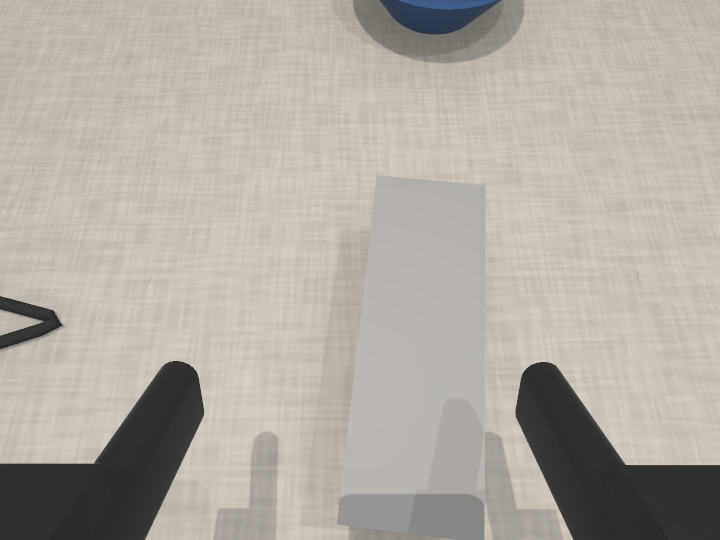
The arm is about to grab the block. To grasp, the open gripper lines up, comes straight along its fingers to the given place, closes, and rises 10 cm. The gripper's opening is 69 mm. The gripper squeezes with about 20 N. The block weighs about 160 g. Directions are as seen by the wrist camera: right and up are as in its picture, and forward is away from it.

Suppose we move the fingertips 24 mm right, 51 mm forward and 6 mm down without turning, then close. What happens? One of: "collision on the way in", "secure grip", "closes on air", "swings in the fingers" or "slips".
secure grip
